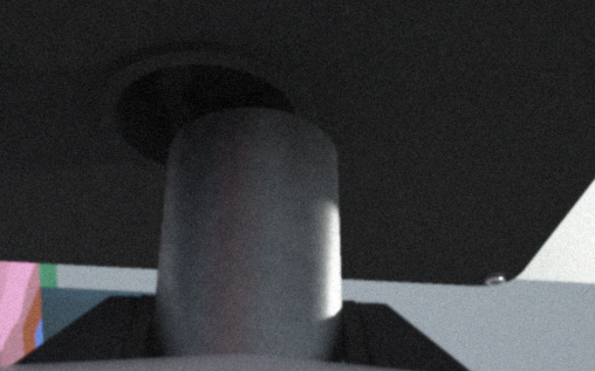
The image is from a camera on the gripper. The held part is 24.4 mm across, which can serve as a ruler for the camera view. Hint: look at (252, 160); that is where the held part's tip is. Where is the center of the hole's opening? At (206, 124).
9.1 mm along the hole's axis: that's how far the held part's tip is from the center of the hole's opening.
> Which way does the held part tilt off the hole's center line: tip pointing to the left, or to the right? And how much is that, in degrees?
0°
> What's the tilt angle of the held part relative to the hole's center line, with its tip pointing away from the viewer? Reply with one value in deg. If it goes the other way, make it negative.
2
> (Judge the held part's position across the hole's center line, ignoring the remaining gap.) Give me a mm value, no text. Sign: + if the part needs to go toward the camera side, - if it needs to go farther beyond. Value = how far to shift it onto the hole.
-4.1
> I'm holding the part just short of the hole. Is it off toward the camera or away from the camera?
It's off toward the camera.
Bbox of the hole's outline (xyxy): [114, 64, 297, 173]
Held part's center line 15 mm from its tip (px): (249, 250)
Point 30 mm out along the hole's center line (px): (194, 301)
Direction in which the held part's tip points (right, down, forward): [0.02, -0.86, 0.51]
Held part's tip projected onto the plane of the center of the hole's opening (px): (254, 110)
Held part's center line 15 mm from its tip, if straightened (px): (250, 252)
